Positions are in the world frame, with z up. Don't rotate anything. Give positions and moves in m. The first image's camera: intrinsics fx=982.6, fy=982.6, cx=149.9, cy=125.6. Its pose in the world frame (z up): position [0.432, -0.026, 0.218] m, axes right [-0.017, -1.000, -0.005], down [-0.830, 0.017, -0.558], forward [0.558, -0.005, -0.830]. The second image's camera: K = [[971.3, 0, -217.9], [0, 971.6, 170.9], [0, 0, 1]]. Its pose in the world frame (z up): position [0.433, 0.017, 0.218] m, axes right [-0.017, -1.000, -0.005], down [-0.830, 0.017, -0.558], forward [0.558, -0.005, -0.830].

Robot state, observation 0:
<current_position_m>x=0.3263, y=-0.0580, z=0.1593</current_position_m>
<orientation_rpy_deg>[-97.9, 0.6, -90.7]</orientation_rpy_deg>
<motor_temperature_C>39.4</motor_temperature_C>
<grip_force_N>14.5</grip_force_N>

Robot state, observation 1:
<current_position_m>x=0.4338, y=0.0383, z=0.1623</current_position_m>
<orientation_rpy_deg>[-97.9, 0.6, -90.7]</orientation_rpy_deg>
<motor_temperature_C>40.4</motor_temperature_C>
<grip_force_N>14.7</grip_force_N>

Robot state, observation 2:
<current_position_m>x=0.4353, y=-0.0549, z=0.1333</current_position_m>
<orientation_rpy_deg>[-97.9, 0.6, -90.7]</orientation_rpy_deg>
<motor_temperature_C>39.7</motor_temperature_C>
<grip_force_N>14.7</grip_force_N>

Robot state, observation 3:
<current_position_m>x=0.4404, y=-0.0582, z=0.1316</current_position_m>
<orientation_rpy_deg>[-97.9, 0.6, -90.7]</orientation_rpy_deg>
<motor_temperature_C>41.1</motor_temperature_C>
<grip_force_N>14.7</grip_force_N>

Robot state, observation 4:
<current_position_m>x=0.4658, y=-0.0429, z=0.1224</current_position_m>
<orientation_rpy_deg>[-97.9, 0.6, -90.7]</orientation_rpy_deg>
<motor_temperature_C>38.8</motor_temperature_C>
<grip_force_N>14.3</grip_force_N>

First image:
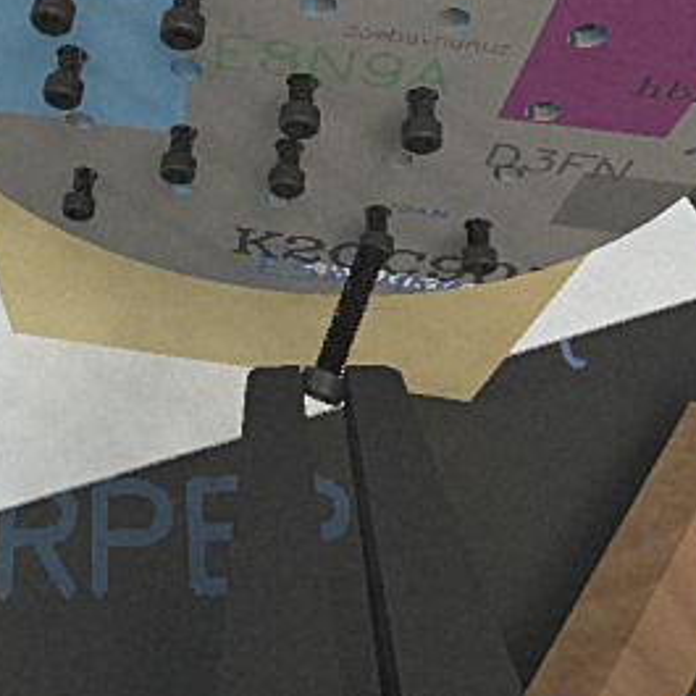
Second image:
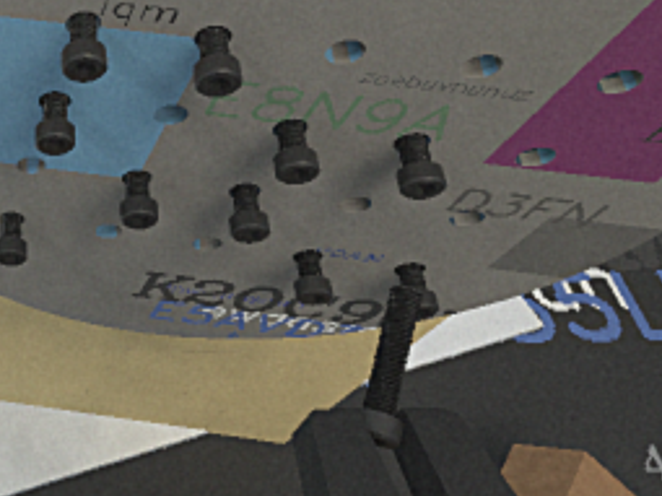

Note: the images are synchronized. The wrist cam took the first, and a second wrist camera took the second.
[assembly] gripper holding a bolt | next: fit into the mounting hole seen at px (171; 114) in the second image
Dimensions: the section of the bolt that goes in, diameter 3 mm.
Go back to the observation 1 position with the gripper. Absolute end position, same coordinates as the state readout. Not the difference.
x=0.4338, y=0.0383, z=0.1623
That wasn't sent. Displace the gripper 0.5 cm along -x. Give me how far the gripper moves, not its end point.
x=-0.0050, y=0.0000, z=0.0000
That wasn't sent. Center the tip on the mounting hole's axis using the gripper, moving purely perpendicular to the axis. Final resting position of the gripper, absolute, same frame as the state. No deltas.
x=0.4696, y=-0.0208, z=0.1212
